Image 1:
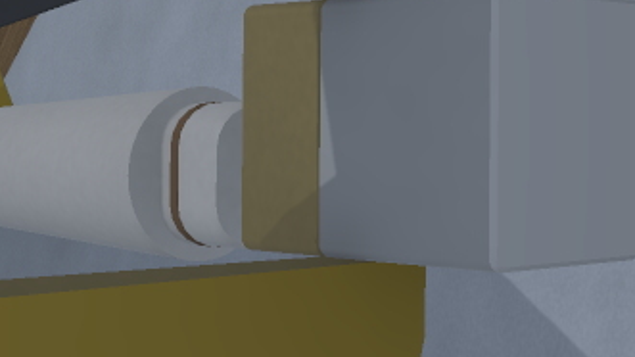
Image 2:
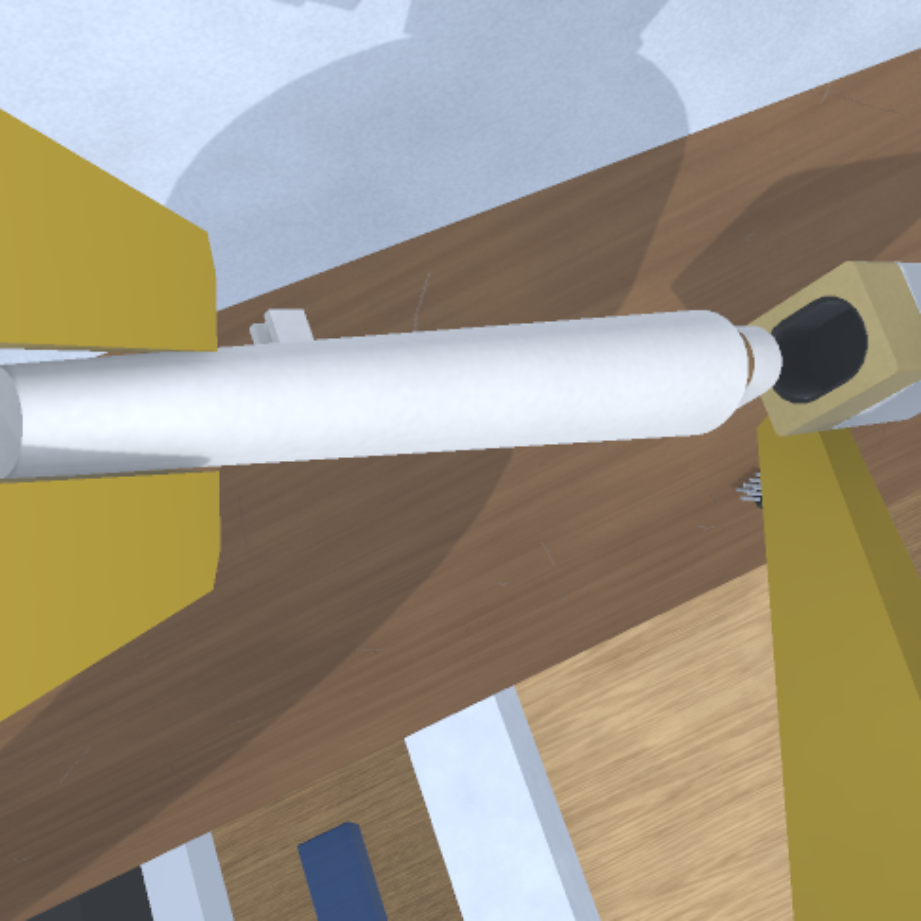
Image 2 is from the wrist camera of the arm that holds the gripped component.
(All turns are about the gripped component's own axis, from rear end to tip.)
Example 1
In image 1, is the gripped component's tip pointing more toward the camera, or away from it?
Toward

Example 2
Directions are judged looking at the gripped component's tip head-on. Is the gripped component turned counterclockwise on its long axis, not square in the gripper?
No
